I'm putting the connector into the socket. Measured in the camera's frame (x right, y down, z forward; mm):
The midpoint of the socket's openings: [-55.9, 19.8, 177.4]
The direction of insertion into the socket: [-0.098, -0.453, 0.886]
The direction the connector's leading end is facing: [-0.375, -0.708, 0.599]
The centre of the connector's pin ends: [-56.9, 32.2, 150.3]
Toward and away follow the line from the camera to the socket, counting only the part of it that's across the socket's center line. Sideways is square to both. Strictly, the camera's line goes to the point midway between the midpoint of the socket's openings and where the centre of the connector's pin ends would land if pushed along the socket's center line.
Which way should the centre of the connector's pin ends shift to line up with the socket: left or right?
right
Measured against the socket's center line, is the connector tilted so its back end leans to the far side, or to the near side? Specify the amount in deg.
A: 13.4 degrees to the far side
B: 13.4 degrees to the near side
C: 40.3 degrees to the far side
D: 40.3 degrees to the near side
A
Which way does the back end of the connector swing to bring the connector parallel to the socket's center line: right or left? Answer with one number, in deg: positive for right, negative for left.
-24.1
